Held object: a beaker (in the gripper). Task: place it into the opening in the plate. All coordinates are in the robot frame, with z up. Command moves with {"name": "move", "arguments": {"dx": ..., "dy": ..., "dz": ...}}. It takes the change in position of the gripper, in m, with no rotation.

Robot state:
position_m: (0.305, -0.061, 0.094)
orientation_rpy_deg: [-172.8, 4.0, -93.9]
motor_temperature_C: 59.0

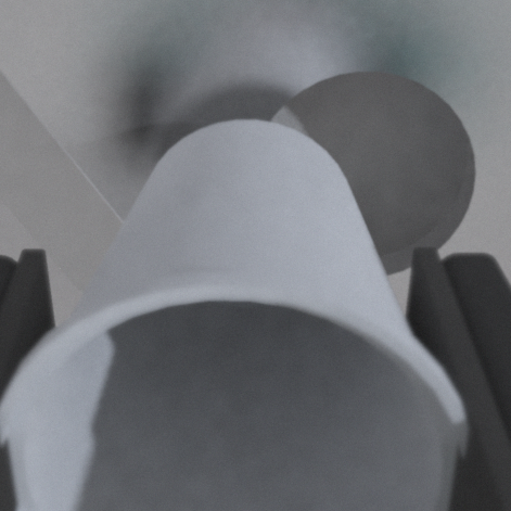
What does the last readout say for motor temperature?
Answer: 59.0 C
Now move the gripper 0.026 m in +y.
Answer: {"name": "move", "arguments": {"dx": 0.000, "dy": 0.026, "dz": 0.000}}
